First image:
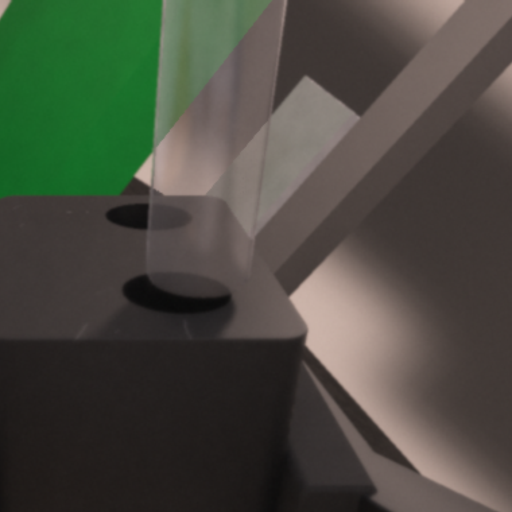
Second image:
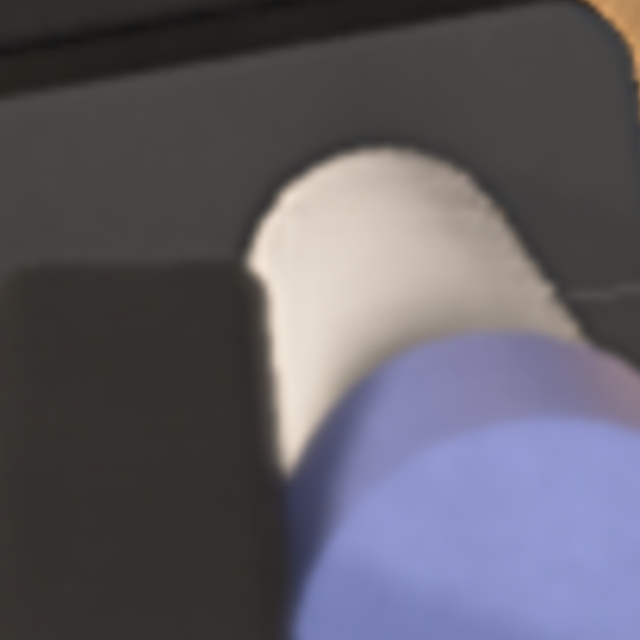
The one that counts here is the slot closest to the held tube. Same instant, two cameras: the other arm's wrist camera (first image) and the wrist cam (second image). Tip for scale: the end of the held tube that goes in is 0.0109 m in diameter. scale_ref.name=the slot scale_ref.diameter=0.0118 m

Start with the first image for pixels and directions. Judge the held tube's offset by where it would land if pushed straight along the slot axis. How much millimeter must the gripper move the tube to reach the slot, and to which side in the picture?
2.0 mm to the left
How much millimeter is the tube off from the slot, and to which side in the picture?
2.0 mm to the right
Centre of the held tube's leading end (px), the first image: (196, 279)
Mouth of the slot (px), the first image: (176, 291)
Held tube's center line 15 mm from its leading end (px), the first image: (210, 134)
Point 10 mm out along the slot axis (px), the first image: (184, 199)
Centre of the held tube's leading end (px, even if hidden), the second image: (382, 282)
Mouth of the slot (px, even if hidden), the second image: (384, 323)
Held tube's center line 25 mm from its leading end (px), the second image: (436, 409)
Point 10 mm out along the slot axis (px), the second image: (401, 370)
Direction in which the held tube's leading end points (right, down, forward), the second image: [-0.01, -0.25, 0.97]
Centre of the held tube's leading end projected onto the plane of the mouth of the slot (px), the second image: (379, 275)
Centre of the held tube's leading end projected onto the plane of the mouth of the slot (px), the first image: (194, 292)
